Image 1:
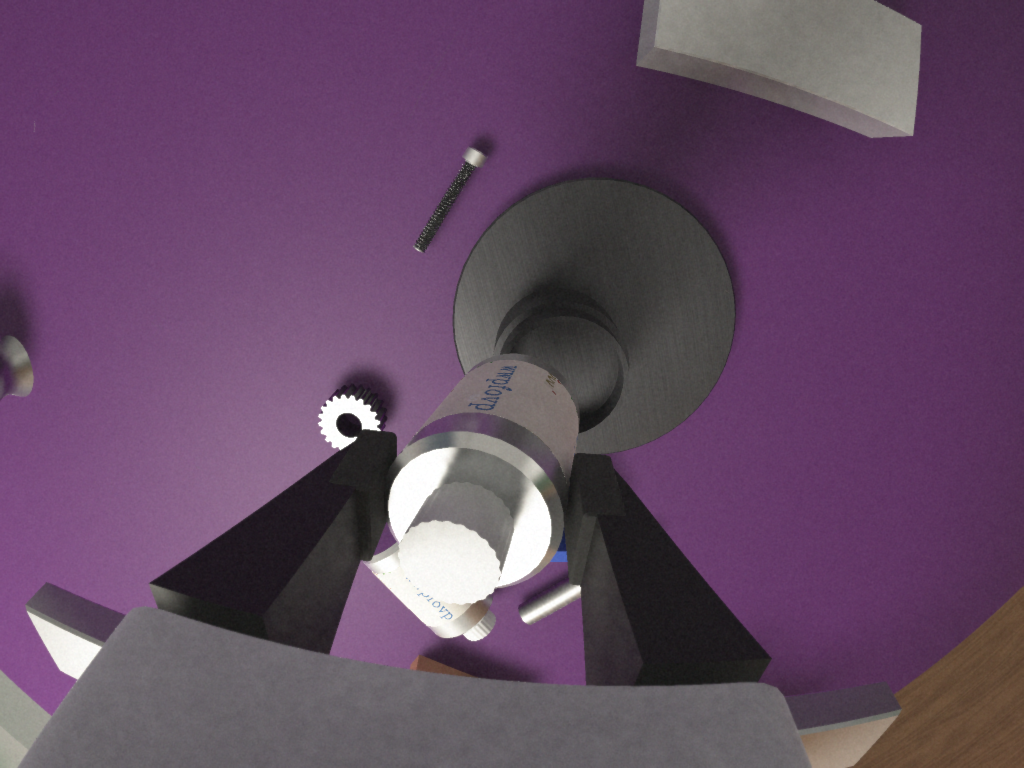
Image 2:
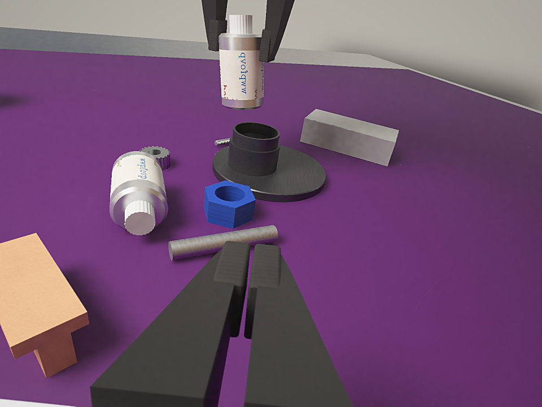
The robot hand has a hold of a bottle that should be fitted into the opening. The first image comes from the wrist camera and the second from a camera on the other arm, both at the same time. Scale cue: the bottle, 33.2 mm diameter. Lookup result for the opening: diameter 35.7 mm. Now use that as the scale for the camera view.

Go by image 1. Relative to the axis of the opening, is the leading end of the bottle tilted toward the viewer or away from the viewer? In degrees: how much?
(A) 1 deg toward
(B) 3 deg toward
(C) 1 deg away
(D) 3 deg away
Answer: D
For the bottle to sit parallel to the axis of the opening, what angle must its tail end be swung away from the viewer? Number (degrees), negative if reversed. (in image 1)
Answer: 3
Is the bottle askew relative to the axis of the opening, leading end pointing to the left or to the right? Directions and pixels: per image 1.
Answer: Right
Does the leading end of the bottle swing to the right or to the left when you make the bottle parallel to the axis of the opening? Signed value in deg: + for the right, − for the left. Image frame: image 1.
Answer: -8
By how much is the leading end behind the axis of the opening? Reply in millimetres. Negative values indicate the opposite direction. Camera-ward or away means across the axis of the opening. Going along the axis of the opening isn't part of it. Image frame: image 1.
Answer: 0.8
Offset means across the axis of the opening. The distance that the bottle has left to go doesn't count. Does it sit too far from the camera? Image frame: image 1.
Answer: Yes.
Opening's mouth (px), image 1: [563, 381]
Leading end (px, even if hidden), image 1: [516, 412]
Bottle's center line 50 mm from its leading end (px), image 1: [470, 516]
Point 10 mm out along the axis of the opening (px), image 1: [565, 394]
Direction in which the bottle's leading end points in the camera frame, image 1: [0.17, -0.32, 0.93]
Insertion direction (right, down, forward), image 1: [0.02, -0.36, 0.93]
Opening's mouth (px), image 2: [256, 130]
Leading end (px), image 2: [242, 105]
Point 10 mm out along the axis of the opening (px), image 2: [258, 118]
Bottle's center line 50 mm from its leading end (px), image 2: [241, 37]
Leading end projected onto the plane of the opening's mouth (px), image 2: [240, 127]
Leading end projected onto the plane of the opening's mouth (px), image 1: [517, 387]
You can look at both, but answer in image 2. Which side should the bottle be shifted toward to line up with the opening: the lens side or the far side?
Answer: the lens side
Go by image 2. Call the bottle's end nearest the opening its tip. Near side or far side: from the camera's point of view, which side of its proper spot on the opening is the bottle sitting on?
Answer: Far side
